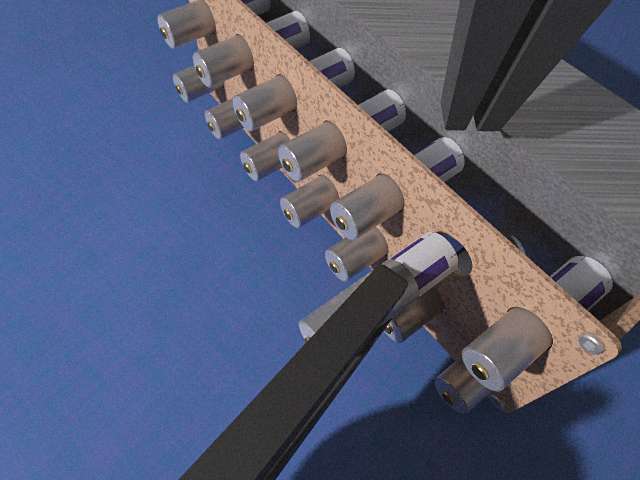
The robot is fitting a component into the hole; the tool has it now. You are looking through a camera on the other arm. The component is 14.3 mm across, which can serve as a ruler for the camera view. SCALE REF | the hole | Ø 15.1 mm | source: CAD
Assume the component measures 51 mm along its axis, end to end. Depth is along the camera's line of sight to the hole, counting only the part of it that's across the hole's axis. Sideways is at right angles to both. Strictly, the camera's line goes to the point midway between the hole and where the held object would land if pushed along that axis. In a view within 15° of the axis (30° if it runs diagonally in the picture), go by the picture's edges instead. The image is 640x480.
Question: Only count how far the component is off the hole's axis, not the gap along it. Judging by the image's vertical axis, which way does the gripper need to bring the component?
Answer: Down

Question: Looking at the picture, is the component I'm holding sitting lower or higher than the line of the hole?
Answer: higher

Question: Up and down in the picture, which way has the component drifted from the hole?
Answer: Up

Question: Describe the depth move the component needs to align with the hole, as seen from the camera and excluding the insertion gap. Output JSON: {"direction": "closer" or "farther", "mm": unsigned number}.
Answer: {"direction": "farther", "mm": 1.7}

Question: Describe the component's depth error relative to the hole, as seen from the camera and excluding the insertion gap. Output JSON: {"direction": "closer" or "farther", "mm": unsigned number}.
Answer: {"direction": "closer", "mm": 1.7}

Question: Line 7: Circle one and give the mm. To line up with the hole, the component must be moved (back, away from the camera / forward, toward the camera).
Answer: Back, away from the camera, 1.7 mm
